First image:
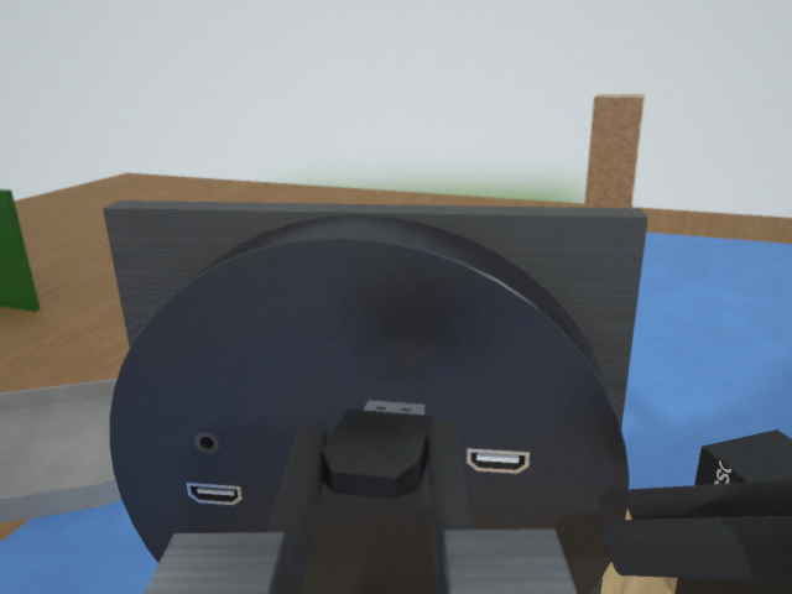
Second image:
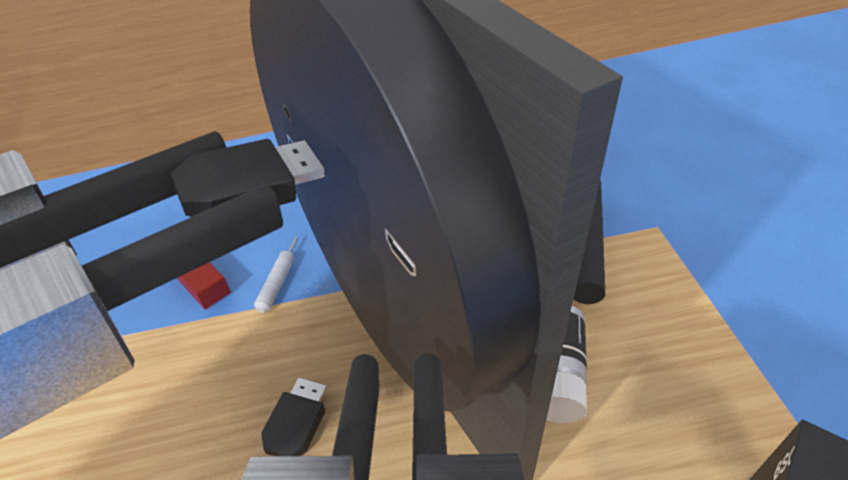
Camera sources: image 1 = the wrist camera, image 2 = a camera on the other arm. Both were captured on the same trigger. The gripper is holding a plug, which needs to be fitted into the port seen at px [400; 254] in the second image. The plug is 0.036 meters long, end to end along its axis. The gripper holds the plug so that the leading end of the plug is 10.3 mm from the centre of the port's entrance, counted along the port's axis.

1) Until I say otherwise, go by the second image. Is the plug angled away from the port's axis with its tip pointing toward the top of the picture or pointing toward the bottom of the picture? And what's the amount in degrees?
down, 7 degrees

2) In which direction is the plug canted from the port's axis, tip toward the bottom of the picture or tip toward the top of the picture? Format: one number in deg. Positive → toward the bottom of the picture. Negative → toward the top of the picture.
7

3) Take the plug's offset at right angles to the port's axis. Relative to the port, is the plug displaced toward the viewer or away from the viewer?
Away from the viewer

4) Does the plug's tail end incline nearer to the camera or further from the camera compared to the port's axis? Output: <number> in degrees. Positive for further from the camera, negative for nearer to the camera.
-3

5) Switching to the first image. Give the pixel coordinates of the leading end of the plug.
(396, 410)

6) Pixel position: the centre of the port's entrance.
(497, 461)

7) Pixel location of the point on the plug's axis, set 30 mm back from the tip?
(369, 470)

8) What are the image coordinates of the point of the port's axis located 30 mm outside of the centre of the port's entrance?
(498, 541)

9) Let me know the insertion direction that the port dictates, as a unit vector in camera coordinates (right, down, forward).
[0.13, -0.37, 0.92]

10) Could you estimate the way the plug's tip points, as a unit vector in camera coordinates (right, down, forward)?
[0.17, -0.24, 0.96]

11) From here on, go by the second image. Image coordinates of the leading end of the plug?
(315, 160)

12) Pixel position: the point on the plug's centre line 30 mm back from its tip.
(201, 188)

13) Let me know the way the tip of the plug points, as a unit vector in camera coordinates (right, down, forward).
[0.87, -0.28, 0.40]

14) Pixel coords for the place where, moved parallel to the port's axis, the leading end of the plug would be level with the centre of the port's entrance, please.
(349, 147)

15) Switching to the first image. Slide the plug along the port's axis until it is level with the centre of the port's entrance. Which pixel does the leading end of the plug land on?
(402, 389)
